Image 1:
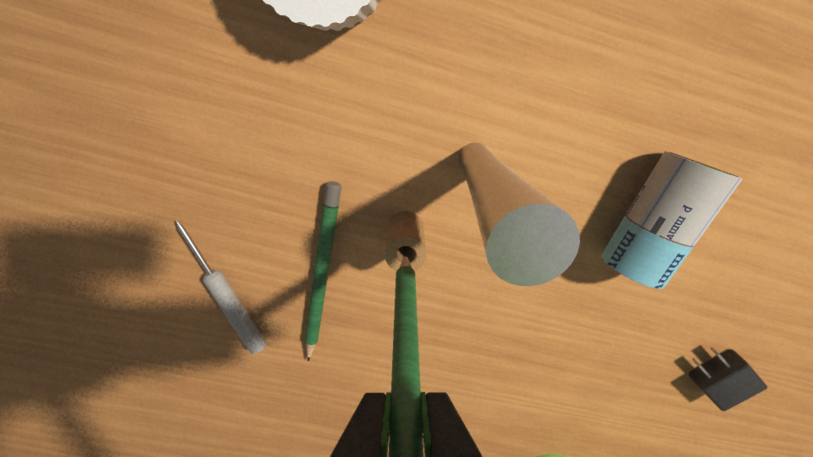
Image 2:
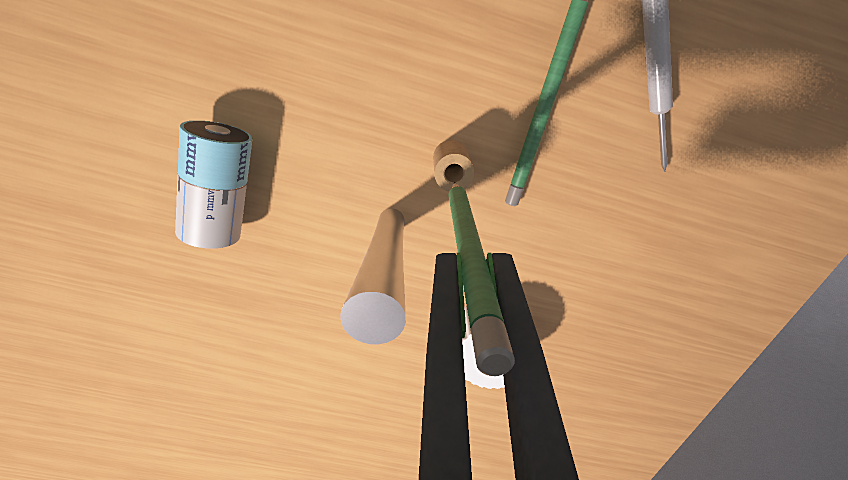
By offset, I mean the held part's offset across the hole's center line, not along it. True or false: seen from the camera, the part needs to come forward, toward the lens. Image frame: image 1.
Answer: False

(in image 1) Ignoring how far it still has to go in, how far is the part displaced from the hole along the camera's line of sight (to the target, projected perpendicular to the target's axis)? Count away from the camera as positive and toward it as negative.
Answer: -3.3 mm

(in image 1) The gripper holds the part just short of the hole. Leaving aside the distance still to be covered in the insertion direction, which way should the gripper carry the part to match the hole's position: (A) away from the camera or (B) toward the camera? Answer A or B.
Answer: A
